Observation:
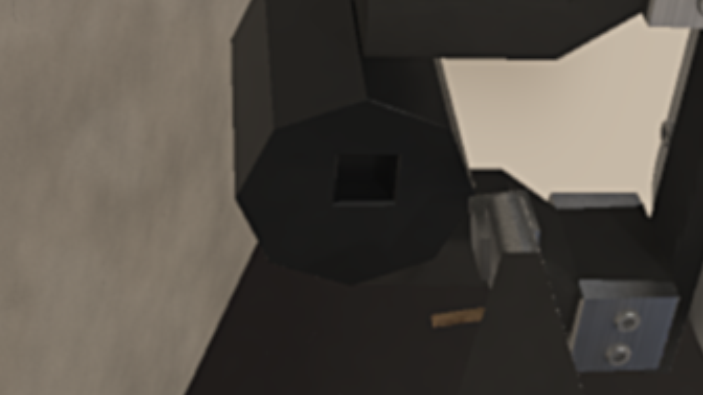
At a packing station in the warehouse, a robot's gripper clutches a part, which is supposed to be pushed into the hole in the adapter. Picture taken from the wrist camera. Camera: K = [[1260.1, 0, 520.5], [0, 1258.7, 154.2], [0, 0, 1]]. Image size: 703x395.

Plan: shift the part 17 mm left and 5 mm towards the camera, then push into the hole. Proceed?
Not yet. Tilt the part's tail end 3° towards the camera, pivoting on its leading end. Turn it 8° clockwise, as seen from its tail end. Then make that move, and push it straight in.
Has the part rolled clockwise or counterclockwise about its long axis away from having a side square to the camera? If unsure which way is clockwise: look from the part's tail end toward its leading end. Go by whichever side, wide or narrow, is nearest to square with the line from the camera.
clockwise
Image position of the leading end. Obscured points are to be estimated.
(497, 213)
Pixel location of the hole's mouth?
(366, 180)
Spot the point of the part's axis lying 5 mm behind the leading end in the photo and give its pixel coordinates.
(504, 238)
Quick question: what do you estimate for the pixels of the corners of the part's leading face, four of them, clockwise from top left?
(469, 195), (526, 188), (525, 229), (470, 237)
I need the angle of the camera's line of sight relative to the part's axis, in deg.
44
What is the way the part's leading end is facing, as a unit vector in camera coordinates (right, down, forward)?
[-0.20, -0.64, 0.74]
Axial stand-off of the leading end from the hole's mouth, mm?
7 mm
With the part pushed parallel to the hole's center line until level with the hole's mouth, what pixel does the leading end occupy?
(489, 183)
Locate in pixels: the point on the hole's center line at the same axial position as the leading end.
(371, 210)
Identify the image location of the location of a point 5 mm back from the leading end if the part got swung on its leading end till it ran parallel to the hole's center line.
(504, 237)
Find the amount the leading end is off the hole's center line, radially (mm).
17
